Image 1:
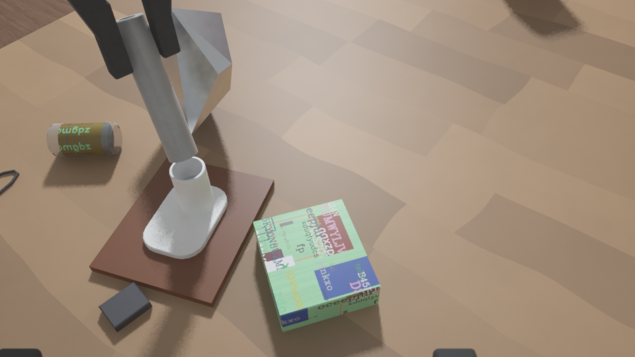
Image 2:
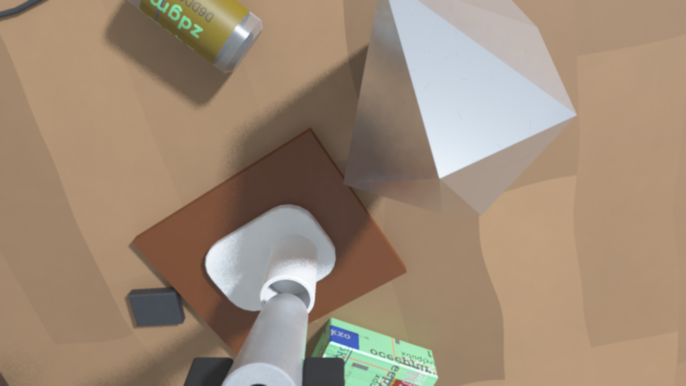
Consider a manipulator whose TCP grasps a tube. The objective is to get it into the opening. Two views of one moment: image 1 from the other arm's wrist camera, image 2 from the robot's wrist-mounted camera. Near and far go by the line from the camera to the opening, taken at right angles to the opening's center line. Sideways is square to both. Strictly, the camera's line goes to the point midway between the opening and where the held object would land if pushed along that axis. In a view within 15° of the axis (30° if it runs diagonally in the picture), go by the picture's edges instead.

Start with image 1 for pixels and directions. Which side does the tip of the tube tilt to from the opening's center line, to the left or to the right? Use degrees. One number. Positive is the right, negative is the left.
5
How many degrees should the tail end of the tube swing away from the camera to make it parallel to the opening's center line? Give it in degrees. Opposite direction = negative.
-24
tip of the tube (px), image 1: (183, 155)
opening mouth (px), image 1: (187, 168)
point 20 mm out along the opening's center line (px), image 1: (178, 142)
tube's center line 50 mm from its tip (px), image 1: (146, 65)
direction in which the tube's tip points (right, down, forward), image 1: [0.25, 0.86, 0.44]
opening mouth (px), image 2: (286, 299)
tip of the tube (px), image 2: (284, 316)
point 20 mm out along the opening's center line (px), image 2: (280, 336)
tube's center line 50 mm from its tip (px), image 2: (270, 365)
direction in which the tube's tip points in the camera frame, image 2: [-0.05, 0.01, 1.00]
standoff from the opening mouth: 9.8 mm
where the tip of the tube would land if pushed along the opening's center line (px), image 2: (287, 299)
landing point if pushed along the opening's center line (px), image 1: (187, 168)
